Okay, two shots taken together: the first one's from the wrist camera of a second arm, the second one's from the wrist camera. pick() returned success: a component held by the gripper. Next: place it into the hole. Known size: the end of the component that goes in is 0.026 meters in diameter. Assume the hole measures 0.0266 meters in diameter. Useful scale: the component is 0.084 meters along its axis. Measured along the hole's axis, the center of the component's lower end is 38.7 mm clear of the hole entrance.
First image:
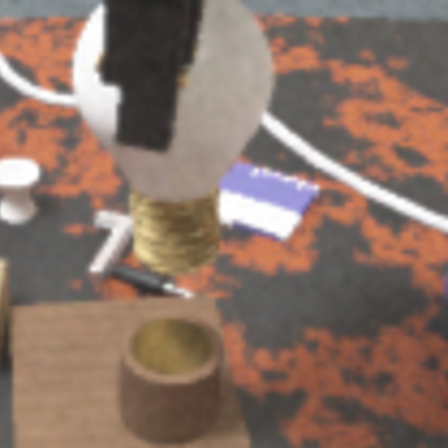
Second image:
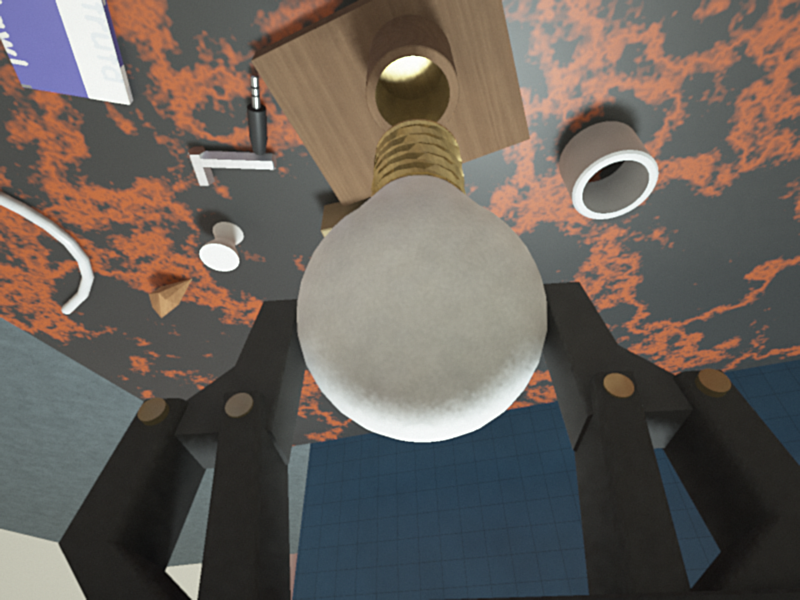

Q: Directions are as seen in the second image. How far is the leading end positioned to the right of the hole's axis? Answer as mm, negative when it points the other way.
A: 0
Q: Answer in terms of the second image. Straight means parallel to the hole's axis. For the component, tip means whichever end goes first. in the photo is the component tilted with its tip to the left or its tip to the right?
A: right
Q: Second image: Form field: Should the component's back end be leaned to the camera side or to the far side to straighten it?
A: The back end should be leaned 4° to the camera side.
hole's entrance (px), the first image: (171, 346)
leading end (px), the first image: (177, 251)
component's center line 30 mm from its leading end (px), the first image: (175, 164)
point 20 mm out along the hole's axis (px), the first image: (174, 299)
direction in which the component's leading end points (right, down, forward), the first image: [0.05, 0.78, 0.62]
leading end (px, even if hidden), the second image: (417, 156)
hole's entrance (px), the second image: (412, 96)
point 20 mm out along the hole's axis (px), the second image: (414, 124)
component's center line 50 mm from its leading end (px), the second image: (419, 287)
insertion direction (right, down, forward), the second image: [-0.02, -0.76, 0.65]
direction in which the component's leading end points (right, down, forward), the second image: [0.01, -0.80, 0.60]
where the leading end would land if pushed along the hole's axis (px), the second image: (412, 96)
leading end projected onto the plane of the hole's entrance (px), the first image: (171, 346)
